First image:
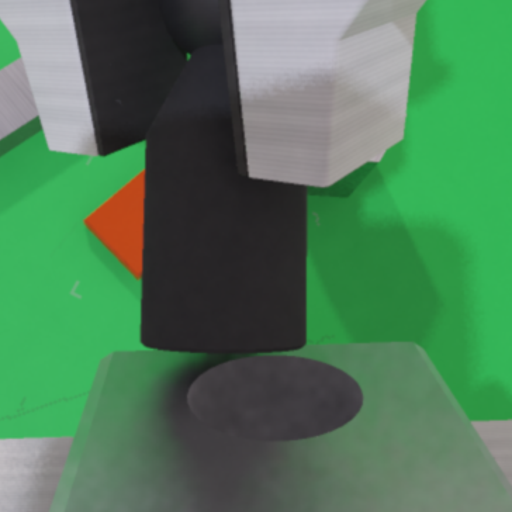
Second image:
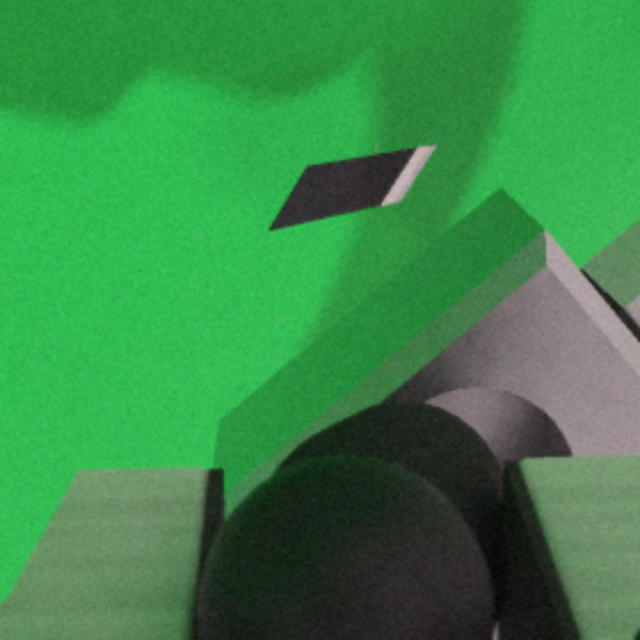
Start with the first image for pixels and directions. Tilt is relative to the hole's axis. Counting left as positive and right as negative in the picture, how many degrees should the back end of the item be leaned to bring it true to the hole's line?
2°

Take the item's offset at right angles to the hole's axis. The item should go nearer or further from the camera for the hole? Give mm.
Nearer, 4.3 mm.

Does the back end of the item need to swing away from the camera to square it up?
No

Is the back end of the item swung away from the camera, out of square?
Yes

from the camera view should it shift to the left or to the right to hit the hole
to the right

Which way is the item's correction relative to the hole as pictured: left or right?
Right

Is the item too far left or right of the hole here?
left
